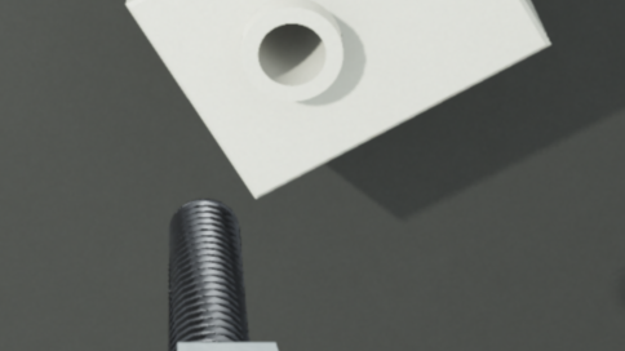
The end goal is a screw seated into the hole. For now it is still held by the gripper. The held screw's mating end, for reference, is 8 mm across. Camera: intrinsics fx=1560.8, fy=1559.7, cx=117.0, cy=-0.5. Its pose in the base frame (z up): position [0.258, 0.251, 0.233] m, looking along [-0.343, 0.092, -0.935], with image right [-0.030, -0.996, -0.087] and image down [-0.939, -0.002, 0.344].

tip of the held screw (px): [204, 228]
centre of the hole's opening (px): [291, 54]
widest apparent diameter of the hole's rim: 68 px
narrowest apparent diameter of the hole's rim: 63 px
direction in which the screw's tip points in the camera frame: [0.03, -0.35, 0.94]

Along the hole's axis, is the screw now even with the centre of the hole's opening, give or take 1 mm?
no
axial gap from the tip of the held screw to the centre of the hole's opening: 46 mm
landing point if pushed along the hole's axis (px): [216, 68]

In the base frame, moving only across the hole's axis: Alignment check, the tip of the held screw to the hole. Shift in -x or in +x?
+x

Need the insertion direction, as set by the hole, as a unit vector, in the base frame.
[0.00, 0.00, -1.00]

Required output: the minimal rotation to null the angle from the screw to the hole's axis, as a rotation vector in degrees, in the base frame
[-3, 0, 0]

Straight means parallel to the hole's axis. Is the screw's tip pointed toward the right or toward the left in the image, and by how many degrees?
Toward the left, 3°

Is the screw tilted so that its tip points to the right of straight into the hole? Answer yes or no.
no

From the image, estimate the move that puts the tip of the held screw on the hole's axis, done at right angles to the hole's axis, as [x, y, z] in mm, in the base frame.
[2.1, -10.3, 0.0]

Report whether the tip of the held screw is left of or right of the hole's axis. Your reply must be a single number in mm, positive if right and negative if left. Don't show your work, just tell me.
-10

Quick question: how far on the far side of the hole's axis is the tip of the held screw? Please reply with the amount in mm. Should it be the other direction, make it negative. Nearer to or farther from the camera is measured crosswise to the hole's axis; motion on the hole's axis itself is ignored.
+2
